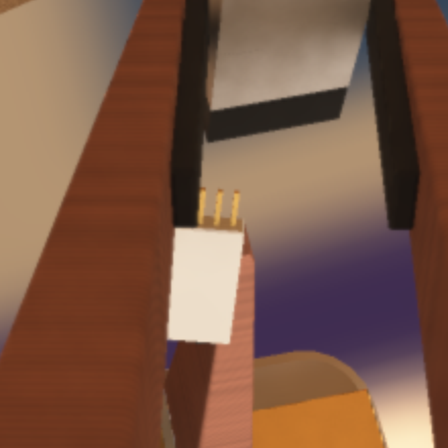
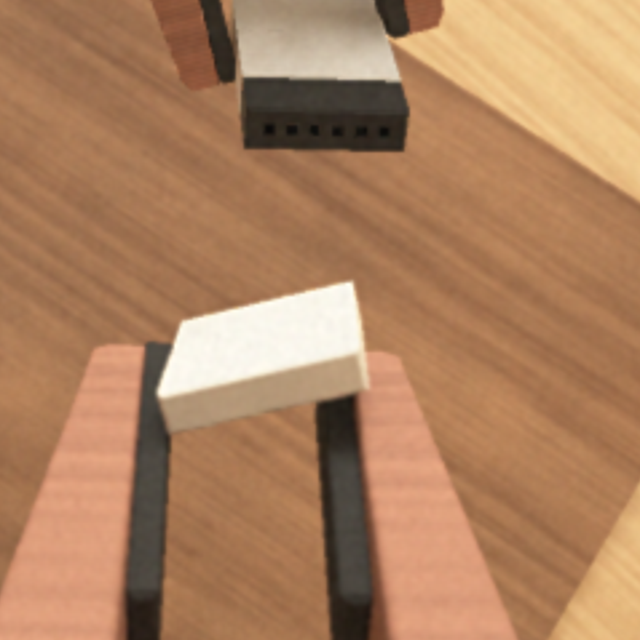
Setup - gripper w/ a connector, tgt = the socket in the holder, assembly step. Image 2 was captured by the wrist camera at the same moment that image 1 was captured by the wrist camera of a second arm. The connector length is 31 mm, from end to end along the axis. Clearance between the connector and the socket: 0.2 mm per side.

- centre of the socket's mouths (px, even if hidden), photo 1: (268, 115)
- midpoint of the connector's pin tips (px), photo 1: (195, 188)
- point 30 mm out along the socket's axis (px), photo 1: (249, 219)
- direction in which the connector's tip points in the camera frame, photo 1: [0.10, -0.84, -0.54]
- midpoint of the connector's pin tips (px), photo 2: (273, 303)
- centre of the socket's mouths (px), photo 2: (326, 131)
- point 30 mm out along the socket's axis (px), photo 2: (358, 281)
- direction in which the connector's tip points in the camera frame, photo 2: [0.04, -0.31, 0.95]
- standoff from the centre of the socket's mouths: 26.4 mm
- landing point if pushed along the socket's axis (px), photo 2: (255, 170)
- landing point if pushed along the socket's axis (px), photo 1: (204, 93)

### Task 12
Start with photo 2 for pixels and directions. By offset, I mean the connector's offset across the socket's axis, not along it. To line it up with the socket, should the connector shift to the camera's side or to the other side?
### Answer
the camera's side

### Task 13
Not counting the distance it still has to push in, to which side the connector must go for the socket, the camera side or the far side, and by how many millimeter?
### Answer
To the camera side, 3.2 mm.

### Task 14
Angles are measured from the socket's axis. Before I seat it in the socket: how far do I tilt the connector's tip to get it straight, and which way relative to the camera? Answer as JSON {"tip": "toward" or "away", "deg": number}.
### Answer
{"tip": "toward", "deg": 22}

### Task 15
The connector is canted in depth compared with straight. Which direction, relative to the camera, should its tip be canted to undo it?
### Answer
Toward the camera

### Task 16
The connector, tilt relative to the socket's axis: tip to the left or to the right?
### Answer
right

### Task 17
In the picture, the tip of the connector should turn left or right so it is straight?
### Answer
left

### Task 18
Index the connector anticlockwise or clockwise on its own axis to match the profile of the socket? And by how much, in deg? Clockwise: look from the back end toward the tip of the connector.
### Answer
17° clockwise

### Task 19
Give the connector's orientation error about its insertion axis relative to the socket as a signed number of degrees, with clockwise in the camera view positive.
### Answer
-17°

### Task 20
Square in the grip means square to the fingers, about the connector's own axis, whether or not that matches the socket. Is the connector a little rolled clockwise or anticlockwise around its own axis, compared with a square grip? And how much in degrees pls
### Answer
16° anticlockwise
